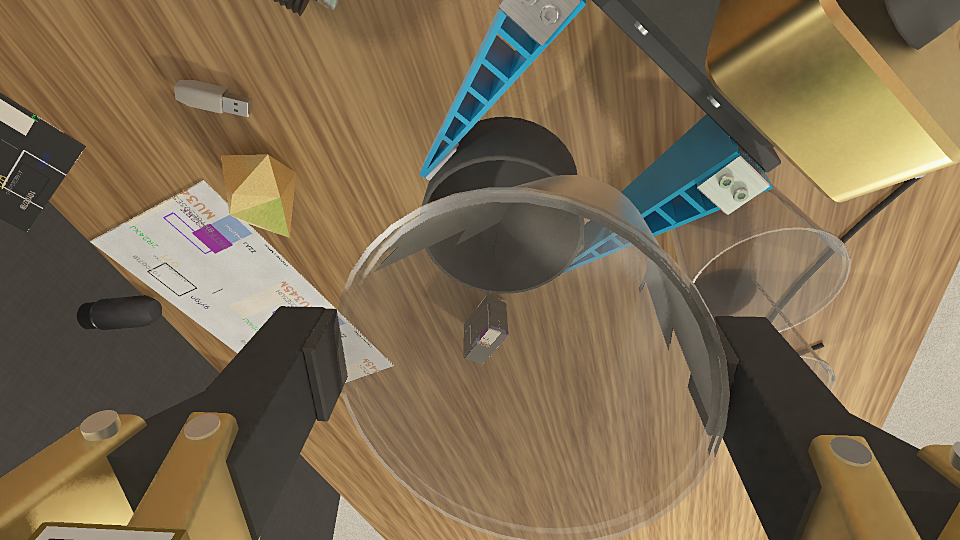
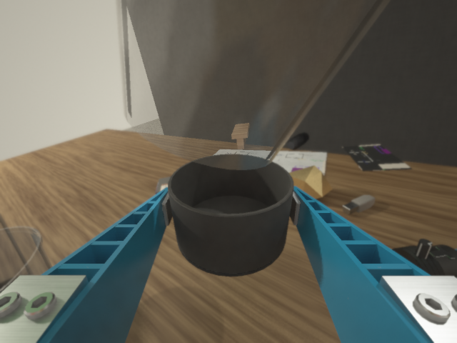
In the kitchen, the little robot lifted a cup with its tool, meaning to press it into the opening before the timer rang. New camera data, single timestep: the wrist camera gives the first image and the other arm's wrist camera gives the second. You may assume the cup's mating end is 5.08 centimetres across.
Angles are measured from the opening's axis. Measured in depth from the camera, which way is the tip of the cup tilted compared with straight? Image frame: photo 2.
Away from the camera
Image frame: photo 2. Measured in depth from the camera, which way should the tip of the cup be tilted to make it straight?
Toward the camera
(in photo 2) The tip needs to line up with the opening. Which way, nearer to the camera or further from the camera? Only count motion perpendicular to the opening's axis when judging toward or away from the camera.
Further
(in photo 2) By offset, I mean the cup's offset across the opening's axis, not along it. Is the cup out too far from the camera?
No
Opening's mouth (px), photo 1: (500, 231)
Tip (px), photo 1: (568, 253)
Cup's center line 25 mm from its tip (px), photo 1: (557, 280)
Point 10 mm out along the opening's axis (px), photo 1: (499, 246)
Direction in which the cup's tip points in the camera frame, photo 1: [0.28, -0.33, 0.90]
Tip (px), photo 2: (206, 124)
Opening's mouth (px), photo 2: (230, 176)
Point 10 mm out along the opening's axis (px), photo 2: (230, 159)
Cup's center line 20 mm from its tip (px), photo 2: (225, 61)
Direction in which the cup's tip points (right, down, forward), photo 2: [-0.33, 0.79, 0.53]
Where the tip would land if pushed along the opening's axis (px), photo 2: (211, 208)
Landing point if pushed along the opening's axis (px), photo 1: (563, 197)
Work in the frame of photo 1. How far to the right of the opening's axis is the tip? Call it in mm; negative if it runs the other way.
24.1
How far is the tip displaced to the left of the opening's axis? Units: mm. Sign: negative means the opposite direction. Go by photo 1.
-24.1
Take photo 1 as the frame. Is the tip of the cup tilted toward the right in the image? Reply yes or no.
yes
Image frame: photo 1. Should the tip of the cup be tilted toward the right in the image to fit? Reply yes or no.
no
